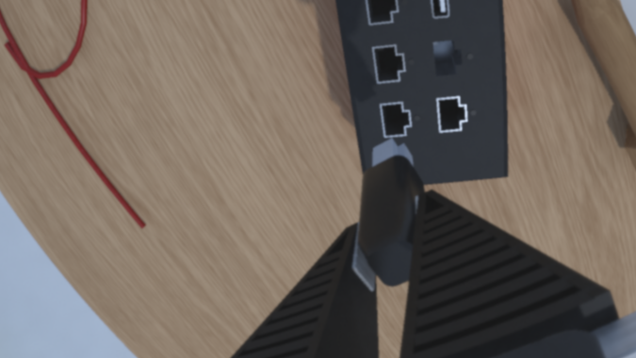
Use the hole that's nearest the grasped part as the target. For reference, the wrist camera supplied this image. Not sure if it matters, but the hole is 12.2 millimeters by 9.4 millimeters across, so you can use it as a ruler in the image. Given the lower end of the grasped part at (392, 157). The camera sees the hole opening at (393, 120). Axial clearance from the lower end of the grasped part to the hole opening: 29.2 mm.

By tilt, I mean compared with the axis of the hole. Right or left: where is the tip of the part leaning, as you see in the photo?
left

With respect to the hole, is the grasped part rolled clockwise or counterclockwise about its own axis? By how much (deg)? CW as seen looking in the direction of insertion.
23° counterclockwise

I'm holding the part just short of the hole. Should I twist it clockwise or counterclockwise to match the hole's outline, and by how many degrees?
Clockwise, 23 degrees.

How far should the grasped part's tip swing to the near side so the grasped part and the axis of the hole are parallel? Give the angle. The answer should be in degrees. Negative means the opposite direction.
1

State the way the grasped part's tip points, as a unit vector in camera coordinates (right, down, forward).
[0.02, -0.40, 0.92]

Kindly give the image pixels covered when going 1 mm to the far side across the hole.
2.6

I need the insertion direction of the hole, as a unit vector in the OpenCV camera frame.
[0.07, -0.42, 0.91]

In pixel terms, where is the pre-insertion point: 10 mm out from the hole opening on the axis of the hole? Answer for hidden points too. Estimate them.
(392, 131)

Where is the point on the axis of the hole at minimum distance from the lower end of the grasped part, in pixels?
(391, 157)
